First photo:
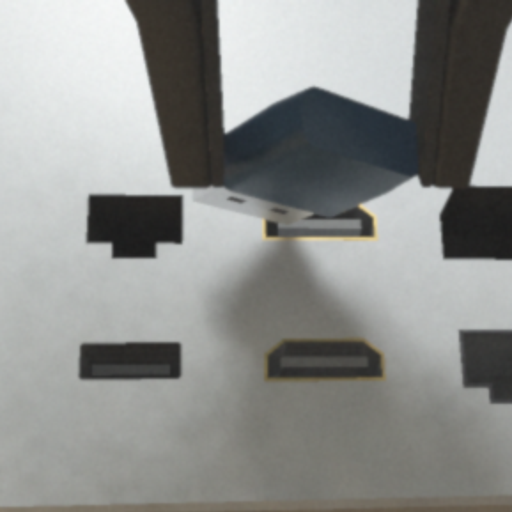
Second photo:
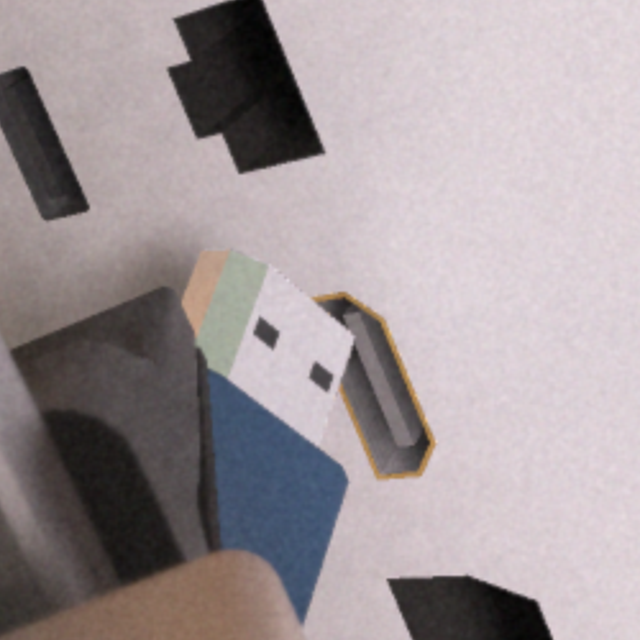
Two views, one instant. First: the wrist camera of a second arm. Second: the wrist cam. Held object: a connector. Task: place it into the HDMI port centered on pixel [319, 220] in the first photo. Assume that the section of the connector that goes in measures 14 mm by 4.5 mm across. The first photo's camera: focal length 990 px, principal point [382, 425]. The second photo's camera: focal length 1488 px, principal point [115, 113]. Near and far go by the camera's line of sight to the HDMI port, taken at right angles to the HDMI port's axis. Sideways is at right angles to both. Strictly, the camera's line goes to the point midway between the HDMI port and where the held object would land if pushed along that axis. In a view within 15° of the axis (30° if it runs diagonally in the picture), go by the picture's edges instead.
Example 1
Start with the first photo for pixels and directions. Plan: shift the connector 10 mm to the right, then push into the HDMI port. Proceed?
Not yet. Swing the connector's back end 32° to the left and 13° further from the camera, pivoting on its tip. Then make that move, and push it straight in.

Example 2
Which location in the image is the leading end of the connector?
[241, 197]

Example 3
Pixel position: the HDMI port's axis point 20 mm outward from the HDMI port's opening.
[327, 130]

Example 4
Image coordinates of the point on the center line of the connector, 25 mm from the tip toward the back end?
[358, 136]

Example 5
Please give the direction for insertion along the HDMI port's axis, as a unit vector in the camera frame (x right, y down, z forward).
[-0.11, 0.33, 0.94]

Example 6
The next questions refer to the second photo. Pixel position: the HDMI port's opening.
[374, 386]

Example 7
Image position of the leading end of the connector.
[289, 298]

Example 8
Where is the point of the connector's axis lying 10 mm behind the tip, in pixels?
[241, 432]

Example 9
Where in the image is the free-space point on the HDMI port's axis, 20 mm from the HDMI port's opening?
[258, 551]

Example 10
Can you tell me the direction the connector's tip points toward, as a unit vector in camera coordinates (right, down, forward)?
[0.37, -0.83, 0.43]

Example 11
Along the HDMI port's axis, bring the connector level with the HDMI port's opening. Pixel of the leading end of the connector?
[321, 261]

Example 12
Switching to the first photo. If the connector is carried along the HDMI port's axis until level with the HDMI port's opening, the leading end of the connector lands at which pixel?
[242, 220]

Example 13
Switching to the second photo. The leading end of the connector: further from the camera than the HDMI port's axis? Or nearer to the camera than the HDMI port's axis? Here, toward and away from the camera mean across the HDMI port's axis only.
nearer

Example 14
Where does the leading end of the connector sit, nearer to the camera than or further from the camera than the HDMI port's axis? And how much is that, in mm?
nearer, 6 mm
